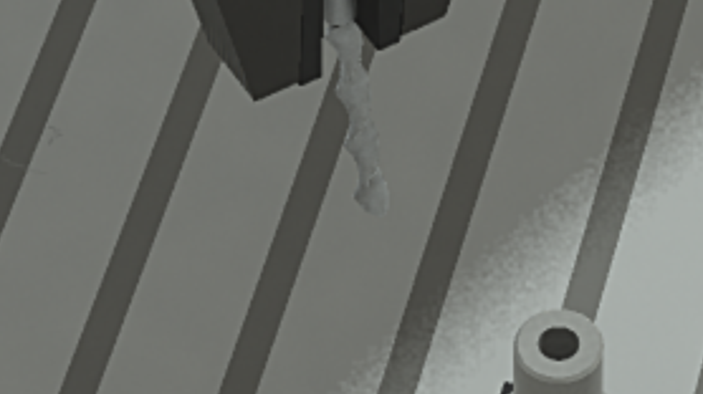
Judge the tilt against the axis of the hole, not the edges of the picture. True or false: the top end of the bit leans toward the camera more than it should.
True

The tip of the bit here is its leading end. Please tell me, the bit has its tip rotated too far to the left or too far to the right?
Too far to the right.

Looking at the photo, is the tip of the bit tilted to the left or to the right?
To the right.

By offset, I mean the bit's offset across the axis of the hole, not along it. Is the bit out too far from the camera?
Yes

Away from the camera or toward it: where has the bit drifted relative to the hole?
Away from it

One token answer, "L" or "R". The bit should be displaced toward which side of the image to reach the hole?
R

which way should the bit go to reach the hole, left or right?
right
